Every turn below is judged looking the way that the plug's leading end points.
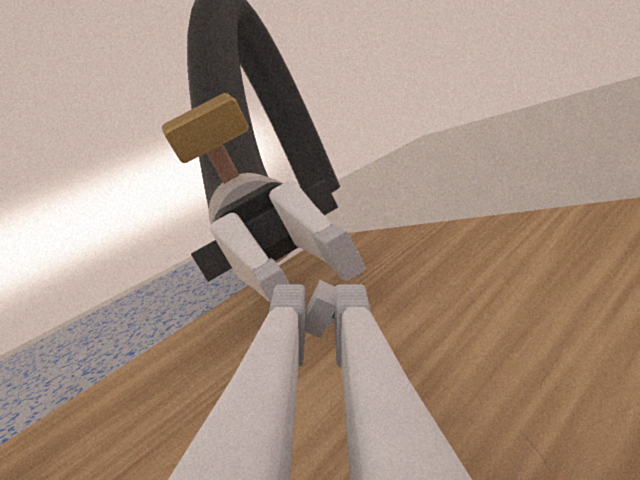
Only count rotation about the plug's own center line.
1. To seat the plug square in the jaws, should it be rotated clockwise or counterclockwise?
counterclockwise
